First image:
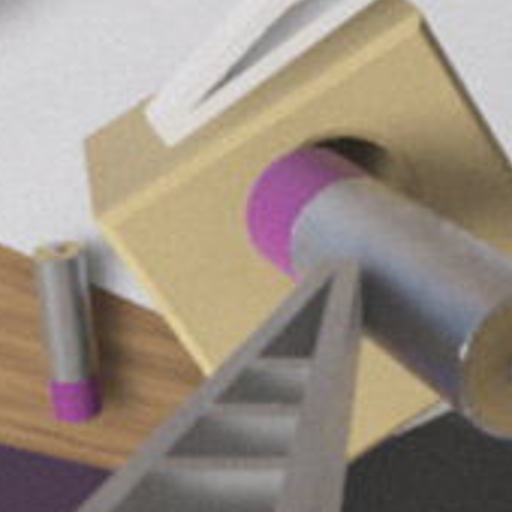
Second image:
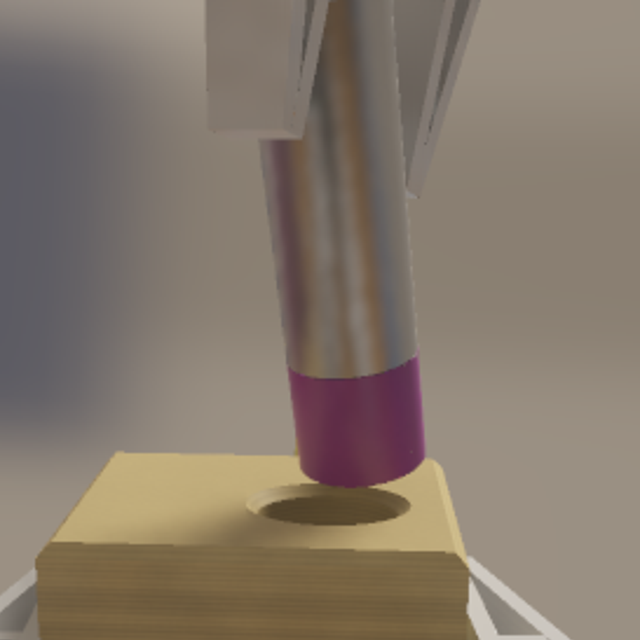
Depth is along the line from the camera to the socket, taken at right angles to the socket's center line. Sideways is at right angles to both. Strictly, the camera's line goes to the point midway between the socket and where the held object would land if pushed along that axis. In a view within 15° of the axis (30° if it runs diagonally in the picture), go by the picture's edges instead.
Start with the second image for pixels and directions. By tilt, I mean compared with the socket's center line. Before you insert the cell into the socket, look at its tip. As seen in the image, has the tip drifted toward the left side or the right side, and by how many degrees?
The right side, 7 degrees

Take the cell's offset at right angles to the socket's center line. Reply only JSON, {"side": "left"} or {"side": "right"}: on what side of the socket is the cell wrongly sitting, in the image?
{"side": "right"}

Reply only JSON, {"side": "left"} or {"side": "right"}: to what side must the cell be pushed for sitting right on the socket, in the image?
{"side": "left"}

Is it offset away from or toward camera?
Away

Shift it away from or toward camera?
Toward

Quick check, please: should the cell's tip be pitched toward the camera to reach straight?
Yes
